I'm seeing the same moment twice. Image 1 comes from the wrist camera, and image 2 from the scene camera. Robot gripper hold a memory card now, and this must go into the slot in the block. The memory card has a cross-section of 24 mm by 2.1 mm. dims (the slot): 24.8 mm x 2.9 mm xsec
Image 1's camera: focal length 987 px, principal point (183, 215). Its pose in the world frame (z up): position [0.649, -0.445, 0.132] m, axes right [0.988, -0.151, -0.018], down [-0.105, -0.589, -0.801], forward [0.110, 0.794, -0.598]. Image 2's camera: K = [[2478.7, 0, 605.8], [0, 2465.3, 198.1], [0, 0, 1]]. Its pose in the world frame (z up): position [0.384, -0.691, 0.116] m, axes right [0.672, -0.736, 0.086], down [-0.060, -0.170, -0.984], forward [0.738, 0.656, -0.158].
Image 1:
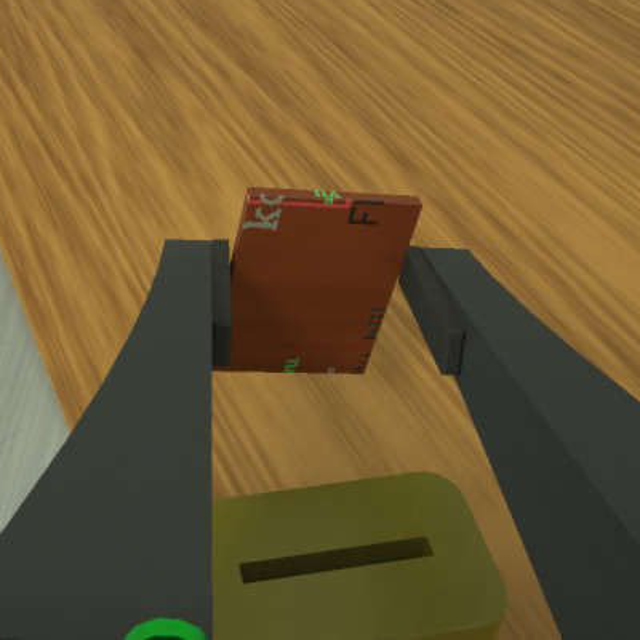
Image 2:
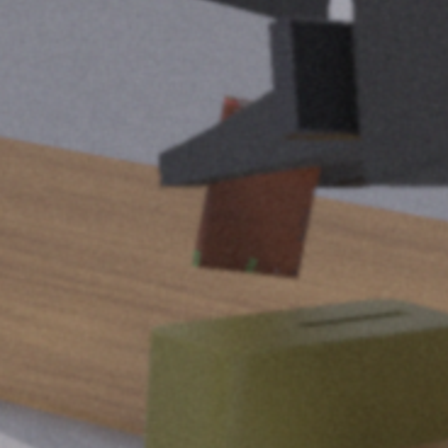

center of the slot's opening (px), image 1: (336, 559)
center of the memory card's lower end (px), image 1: (286, 368)
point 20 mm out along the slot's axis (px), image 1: (349, 456)
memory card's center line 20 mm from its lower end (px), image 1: (316, 265)
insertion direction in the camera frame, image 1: [0.02, 0.80, 0.60]
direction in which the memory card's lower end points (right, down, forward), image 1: [-0.15, 0.81, 0.57]
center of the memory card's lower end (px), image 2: (245, 273)
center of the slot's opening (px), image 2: (354, 319)
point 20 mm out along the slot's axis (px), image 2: (362, 208)
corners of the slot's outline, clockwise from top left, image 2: (296, 324), (400, 310), (411, 314), (307, 327)
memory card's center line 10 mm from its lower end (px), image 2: (255, 220)
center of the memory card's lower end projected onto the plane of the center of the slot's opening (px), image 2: (244, 284)
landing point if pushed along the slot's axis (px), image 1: (285, 378)
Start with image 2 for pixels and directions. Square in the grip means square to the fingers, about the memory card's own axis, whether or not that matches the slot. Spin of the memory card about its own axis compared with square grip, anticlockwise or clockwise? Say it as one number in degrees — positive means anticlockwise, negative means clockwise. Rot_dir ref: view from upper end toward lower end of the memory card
9
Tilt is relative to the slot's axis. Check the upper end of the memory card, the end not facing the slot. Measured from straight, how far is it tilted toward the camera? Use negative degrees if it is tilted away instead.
-7°
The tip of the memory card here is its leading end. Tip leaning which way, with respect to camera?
Toward the camera.
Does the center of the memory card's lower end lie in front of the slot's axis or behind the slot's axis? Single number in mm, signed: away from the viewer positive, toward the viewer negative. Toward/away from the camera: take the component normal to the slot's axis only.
24.4
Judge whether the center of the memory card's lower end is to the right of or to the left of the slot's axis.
left
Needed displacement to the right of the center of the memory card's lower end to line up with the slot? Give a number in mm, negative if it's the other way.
20.2
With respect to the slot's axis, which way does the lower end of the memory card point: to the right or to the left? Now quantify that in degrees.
7° left
